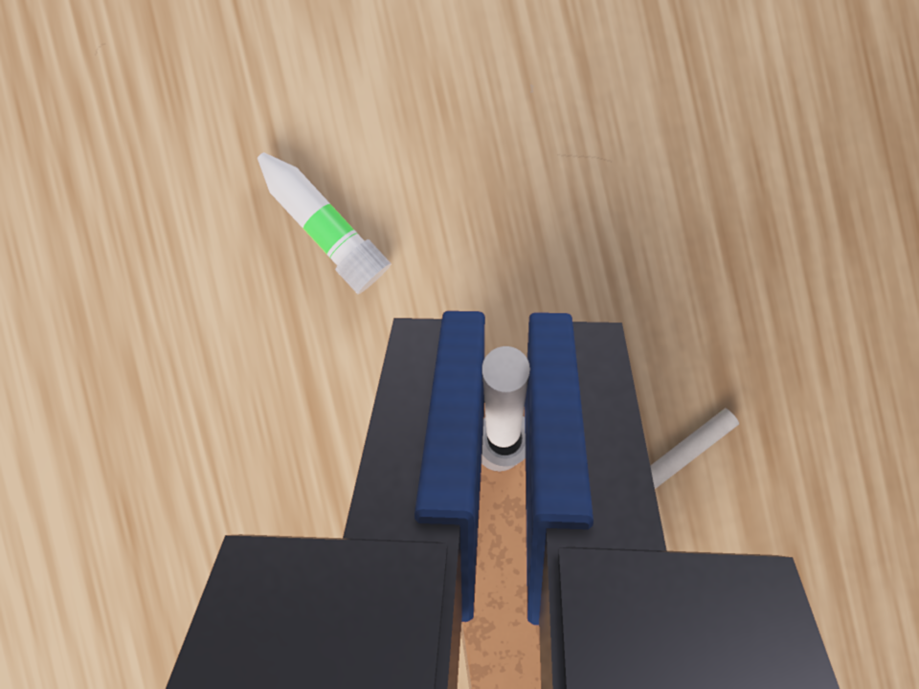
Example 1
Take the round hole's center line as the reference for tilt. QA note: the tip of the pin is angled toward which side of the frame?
Right
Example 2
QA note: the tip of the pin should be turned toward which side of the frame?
Left
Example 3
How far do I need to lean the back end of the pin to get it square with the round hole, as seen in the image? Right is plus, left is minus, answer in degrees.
2°
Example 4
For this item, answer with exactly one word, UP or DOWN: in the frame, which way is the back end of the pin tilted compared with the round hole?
UP
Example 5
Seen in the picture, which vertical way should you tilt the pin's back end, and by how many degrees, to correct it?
Down, 6°
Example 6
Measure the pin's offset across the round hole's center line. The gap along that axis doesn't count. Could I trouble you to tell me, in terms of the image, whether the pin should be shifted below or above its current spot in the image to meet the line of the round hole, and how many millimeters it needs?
Below, 1.0 mm
